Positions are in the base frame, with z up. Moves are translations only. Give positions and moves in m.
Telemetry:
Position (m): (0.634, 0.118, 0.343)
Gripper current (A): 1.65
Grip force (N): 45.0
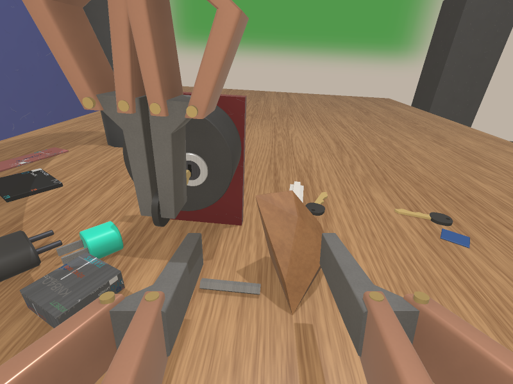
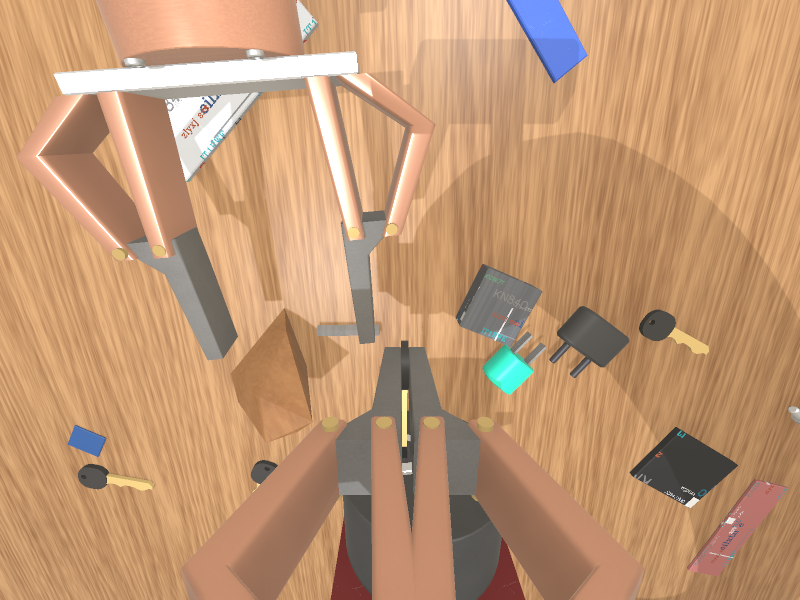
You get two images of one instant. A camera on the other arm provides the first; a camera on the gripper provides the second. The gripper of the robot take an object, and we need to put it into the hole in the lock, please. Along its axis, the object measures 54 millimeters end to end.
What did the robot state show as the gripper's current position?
(0.634, 0.118, 0.343)
